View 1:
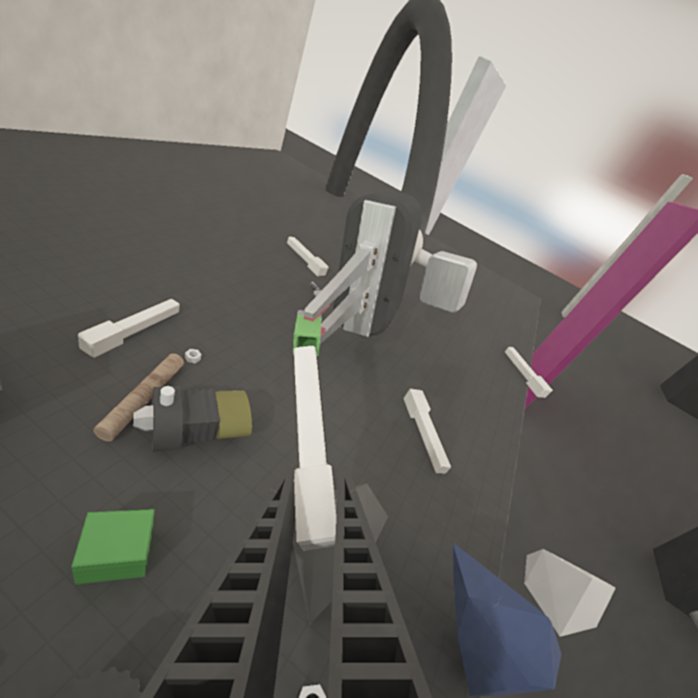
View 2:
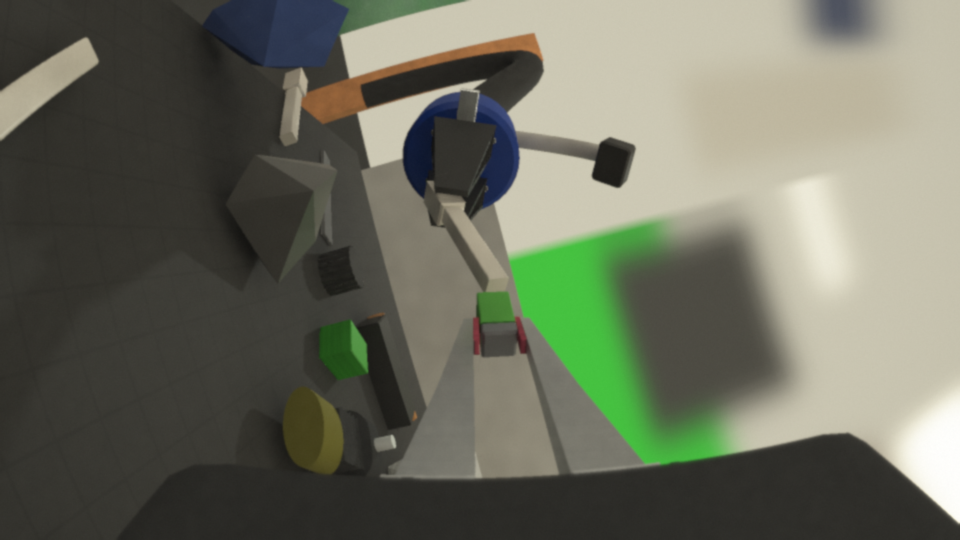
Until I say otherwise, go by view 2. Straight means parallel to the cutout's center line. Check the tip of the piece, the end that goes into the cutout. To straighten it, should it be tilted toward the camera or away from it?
Toward the camera
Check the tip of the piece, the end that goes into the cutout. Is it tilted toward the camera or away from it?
Away from it
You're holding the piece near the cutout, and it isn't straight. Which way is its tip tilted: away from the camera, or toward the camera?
away
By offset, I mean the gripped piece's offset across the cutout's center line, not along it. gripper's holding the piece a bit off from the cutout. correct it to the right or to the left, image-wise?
to the left
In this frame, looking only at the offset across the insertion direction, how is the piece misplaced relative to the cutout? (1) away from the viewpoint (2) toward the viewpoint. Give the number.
1
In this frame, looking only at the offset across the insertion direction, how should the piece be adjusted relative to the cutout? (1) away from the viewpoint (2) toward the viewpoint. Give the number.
2
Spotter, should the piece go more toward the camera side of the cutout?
Yes
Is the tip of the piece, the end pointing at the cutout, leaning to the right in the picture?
Yes
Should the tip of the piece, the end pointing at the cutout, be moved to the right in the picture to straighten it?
No
